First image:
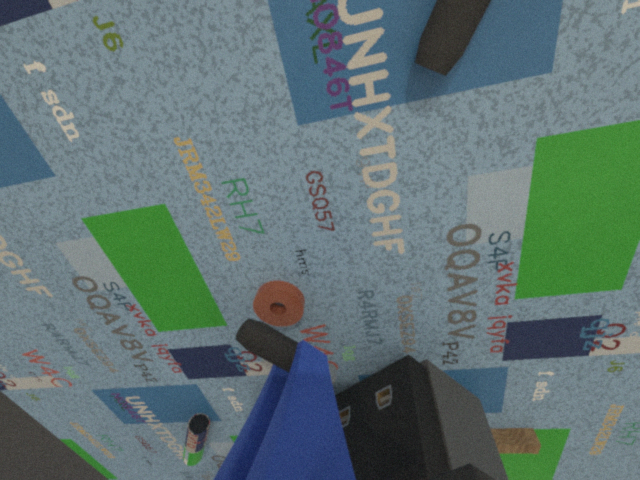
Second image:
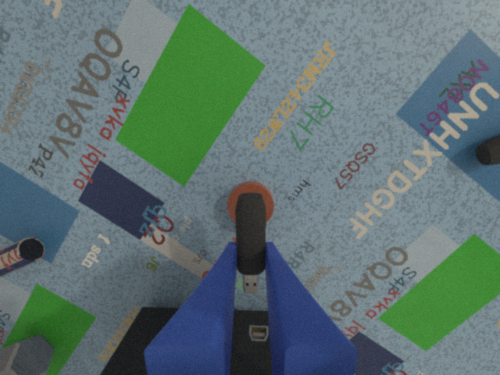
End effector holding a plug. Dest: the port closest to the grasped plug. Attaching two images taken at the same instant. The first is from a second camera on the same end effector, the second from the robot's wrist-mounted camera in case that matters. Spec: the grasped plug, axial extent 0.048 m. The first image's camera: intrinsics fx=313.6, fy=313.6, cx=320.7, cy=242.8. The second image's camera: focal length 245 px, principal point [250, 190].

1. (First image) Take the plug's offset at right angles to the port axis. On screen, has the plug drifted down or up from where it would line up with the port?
Down
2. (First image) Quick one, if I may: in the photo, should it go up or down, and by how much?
Up, 5.7 mm
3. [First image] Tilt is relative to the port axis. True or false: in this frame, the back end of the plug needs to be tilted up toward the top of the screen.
True
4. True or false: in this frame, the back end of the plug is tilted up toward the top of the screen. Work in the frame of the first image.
False
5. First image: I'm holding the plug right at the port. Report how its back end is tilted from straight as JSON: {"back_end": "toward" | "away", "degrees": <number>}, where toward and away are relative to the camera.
{"back_end": "toward", "degrees": 2}
